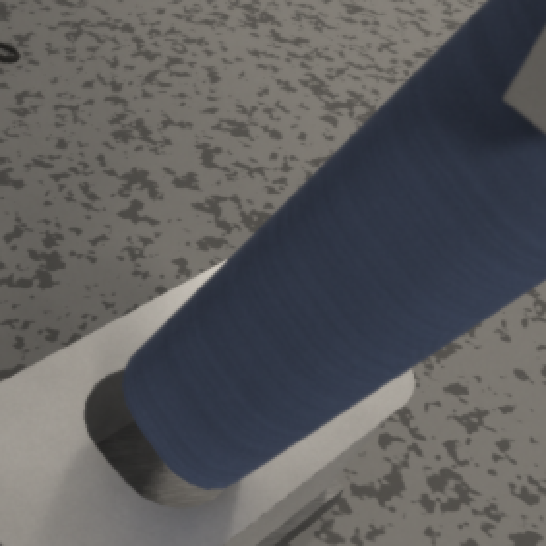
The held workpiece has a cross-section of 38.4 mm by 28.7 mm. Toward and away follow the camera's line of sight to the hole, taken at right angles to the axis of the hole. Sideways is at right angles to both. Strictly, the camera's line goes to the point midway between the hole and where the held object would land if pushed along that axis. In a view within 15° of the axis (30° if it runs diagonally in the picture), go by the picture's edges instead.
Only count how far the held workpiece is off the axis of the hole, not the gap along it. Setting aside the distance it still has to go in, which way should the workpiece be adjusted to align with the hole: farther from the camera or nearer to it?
Nearer

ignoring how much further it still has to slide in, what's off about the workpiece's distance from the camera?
it's too far

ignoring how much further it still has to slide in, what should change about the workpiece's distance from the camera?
make it closer

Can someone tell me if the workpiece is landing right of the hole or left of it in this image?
It's landing right of it.

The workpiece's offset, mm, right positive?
4 mm

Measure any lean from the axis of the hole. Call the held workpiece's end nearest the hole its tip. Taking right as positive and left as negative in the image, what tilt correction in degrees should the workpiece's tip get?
15°

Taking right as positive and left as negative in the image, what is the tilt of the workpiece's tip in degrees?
-15°
